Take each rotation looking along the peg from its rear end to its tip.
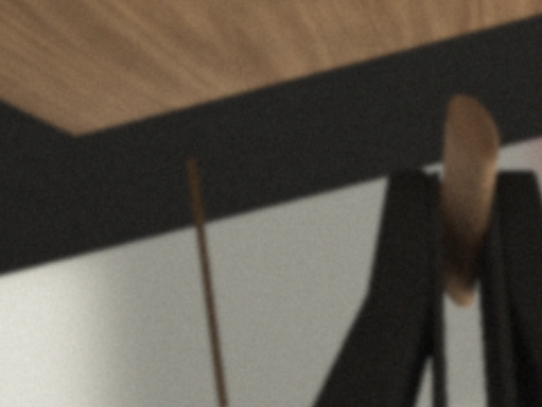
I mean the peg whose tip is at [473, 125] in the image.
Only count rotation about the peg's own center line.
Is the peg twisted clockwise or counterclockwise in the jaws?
Clockwise
